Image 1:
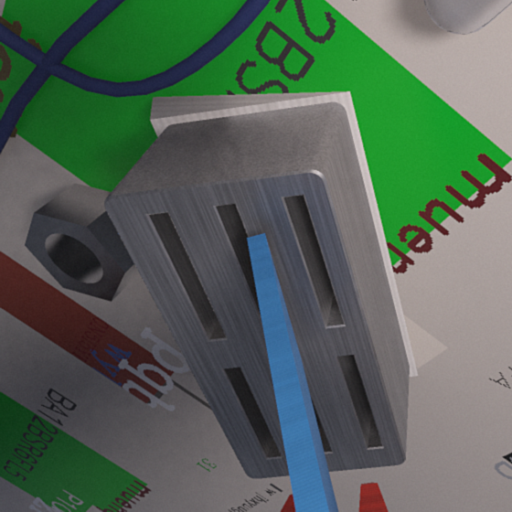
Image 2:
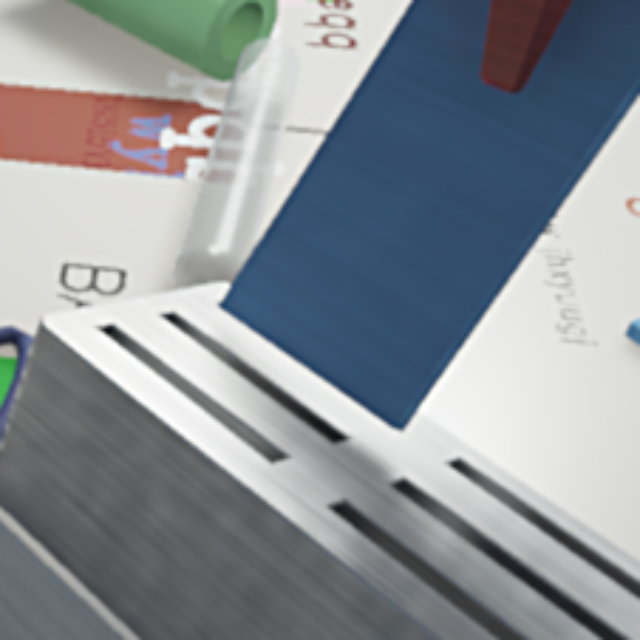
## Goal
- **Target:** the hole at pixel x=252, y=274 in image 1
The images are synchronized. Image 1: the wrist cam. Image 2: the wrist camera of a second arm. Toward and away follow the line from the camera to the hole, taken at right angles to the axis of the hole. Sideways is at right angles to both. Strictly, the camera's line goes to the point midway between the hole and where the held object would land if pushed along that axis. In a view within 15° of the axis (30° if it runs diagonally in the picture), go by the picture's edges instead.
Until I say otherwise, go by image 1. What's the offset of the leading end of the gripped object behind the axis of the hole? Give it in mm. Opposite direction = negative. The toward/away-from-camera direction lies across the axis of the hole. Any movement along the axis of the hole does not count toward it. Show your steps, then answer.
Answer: Image 1: leading end at (276, 302), hole at (252, 274)
Image 2: leading end at (304, 367), hole at (249, 373)
Let g be the gap along the axis, d the offset away from image 1's camera, and s the offset to the right in image 1
s ≈ 7.0 mm
In image 1 it looks 4.3 mm out along the axis: 0.68 g + 0.73 d - 0.03 s = 4.3
In image 2 it looks 3.9 mm out along the axis: 0.9 g - 0.39 d + 0.21 s = 3.9
Solving: g = 3.8 mm, d = 2.6 mm
=> +2.6

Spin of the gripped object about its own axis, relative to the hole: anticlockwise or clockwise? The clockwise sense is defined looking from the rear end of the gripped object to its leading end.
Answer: clockwise

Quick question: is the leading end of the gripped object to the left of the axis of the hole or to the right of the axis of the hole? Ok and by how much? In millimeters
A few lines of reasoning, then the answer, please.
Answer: Leading end at (276, 302), hole at (252, 274)
Gap along the axis ≈ 3.8 mm
Pushed straight in, it lands at (279, 290)
Its miss has a component of 31.5 px to the right
Scale that way ≈ 4.48 px/mm
Offset = 31.5 / 4.48 = 7.0 mm
=> right, 7.0 mm

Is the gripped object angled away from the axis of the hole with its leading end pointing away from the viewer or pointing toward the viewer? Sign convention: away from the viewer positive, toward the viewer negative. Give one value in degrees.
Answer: +12

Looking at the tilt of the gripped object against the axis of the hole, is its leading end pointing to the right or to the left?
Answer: left

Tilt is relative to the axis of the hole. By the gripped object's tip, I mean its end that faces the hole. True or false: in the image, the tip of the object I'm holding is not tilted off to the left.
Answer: False
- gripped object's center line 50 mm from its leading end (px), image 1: (318, 495)
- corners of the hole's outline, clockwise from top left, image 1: (215, 207), (234, 204), (284, 332), (267, 334)
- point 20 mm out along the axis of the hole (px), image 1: (226, 340)
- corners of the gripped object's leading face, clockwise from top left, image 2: (215, 307), (227, 312), (403, 433), (392, 430)
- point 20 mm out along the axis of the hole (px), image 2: (297, 261)
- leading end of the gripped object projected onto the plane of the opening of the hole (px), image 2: (295, 387)

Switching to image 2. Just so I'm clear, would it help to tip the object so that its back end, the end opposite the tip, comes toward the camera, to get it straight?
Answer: Yes

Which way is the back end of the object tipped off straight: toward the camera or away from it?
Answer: The back end is tipped away from the camera.

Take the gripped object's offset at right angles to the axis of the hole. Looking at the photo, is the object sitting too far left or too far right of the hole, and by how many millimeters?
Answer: Too far right, 7.4 mm

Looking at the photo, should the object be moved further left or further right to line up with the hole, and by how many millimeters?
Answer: Further left, 7.4 mm
